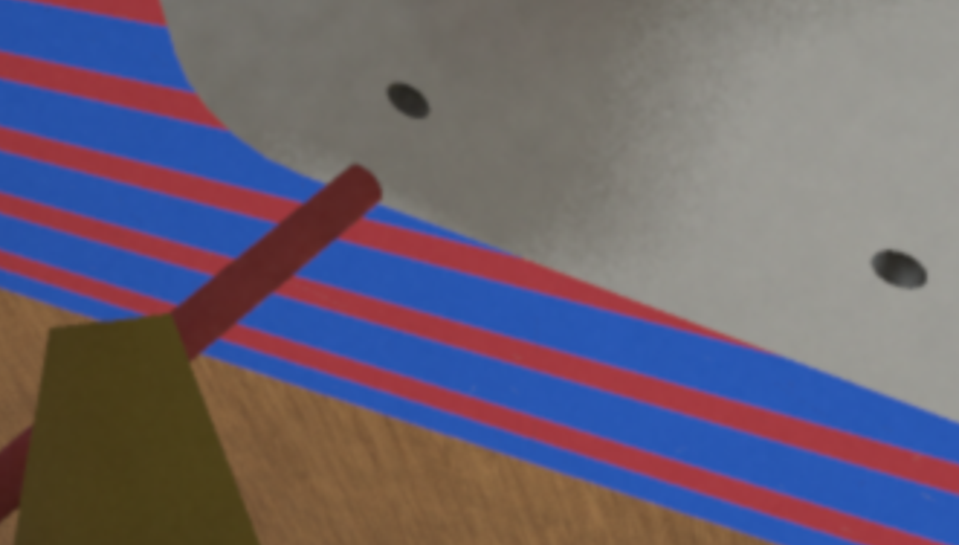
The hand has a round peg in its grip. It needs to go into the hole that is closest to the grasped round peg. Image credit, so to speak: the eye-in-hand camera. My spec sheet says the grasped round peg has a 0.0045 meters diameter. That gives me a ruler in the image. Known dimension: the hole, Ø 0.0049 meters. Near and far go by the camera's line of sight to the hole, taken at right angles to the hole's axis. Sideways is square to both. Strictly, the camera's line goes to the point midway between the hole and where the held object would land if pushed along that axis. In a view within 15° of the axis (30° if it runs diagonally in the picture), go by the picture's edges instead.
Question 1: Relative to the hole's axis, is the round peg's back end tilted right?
No
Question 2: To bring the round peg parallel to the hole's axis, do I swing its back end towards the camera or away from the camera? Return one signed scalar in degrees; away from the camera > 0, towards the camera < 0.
+3
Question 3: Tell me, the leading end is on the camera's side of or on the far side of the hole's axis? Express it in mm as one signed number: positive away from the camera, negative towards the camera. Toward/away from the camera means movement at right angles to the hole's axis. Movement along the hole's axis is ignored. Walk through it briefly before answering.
Leading end at (364, 184), hole at (408, 100)
Gap along the axis ≈ 11.3 mm
Pushed straight in, it lands at (422, 104)
Its miss has a component of 5.1 px towards the camera
Scale that way ≈ 5.7 px/mm
Offset = 5.1 / 5.7 = 0.9 mm
Answer: -0.9
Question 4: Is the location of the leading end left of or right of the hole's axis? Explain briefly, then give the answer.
Leading end at (364, 184), hole at (408, 100)
Gap along the axis ≈ 11.3 mm
Pushed straight in, it lands at (422, 104)
Its miss has a component of 13.6 px right
Scale that way ≈ 10.11 px/mm
Offset = 13.6 / 10.11 = 1.3 mm
Answer: Right
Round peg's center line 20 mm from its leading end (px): (217, 306)
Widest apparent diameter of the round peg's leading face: 48 px
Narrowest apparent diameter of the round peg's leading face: 26 px
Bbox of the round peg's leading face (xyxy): [346, 164, 382, 204]
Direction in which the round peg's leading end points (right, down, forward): [0.65, -0.52, 0.56]
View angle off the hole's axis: 56 degrees
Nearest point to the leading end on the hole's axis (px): (350, 179)
